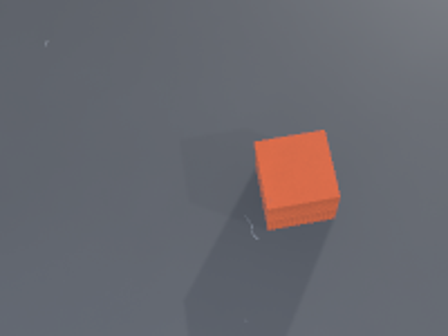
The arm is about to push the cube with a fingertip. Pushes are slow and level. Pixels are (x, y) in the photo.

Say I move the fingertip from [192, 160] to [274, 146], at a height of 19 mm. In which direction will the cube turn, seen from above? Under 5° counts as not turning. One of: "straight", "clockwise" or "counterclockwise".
clockwise
